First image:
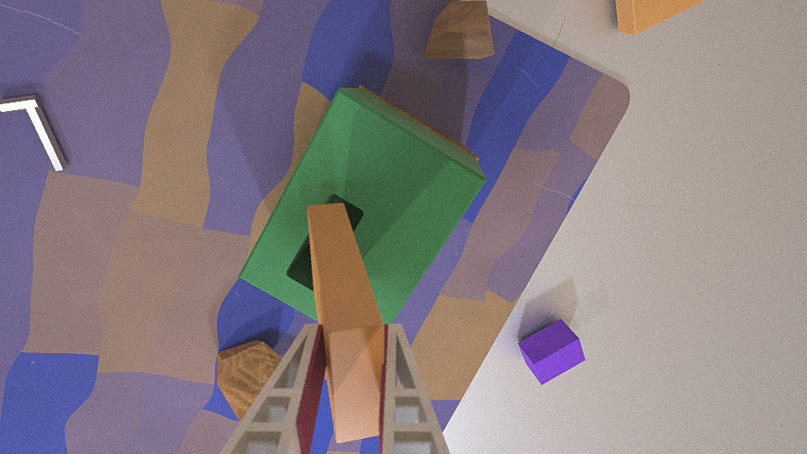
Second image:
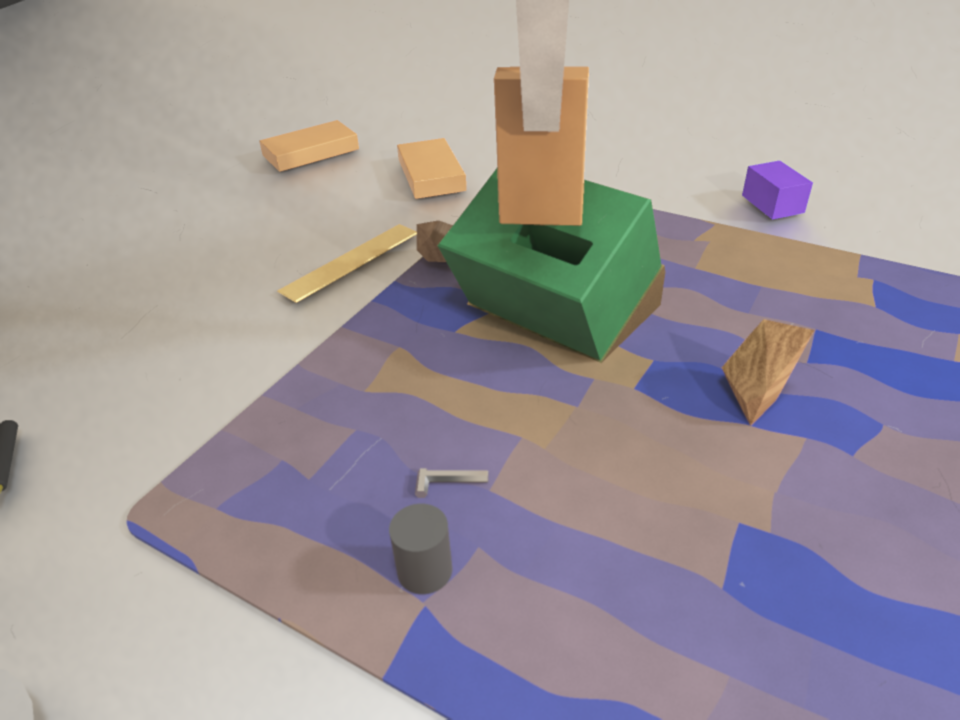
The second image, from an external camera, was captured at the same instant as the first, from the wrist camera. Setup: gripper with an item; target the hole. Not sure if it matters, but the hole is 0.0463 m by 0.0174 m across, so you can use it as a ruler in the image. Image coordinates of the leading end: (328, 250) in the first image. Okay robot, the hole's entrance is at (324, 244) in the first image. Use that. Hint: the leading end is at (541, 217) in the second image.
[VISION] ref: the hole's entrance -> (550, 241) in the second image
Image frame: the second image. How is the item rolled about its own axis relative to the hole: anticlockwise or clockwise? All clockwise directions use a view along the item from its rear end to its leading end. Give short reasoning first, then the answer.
Across its leading end, its midline runs from (500, 216) to (582, 218)
Matched to the hole, that would run from (508, 205) to (575, 229)
So it's rolled about 31° anticlockwise
=> anticlockwise

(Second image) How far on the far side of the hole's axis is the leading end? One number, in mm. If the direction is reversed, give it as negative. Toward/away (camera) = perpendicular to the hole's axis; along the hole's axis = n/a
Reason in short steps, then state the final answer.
The second image: leading end at (541, 217), hole at (550, 241)
The first image: leading end at (328, 250), hole at (324, 244)
Let g be the gap along the axis, d the offset away from the second image's camera, and s the offset to the right in the second image
s ≈ -0.4 mm
In the second image it looks 14.1 mm out along the axis: 0.65 g + 0.76 d = 14.1
In the first image it looks 1.2 mm out along the axis: 0.38 g - 0.74 d + 0.56 s = 1.2
Solving: g = 15.0 mm, d = 5.8 mm
=> 5.8

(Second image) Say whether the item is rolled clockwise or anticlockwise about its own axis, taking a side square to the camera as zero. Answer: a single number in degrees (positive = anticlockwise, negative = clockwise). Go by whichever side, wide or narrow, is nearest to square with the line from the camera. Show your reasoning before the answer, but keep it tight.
Across its leading end, its midline runs from (500, 216) to (582, 218)
Square to the camera, that would run from (500, 217) to (582, 216)
So it's rolled about 4° clockwise
=> -4

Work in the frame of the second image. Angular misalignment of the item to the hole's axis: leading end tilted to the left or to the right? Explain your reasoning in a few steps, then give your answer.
Leading end at (541, 217)
30 mm back along its center line: (541, 166)
If it were straight, that would be at (527, 178)
The difference has a component of 17.1 px to the right
At about 1.99 px/mm, that's 17.1 / 1.99 = 8.6 mm
Its rear end leans asin(8.6 / 30) = 17° that way, so its leading end points to the left
=> left

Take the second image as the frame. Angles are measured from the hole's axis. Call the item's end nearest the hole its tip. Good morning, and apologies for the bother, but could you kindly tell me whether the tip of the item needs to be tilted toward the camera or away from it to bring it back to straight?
Away

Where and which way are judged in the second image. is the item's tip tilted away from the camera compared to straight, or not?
no
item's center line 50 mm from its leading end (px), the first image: (344, 325)
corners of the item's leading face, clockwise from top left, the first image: (306, 205), (344, 202), (347, 291), (314, 295)
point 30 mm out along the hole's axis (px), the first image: (307, 267)
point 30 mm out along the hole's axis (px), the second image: (538, 205)
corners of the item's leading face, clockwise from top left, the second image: (502, 208), (582, 210), (581, 225), (499, 223)
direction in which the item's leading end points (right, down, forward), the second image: [0.05, 0.73, 0.68]
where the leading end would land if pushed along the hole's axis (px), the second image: (547, 234)
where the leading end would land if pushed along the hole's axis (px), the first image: (335, 240)

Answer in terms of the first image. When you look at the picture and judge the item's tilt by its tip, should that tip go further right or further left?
The tip should go further right.

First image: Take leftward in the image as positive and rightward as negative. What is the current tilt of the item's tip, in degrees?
18°

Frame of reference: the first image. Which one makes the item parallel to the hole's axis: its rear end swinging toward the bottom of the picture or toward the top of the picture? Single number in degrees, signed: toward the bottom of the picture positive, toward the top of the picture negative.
-12

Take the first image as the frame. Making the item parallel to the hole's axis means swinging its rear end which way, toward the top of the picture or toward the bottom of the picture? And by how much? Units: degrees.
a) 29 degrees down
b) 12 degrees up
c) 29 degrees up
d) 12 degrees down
b
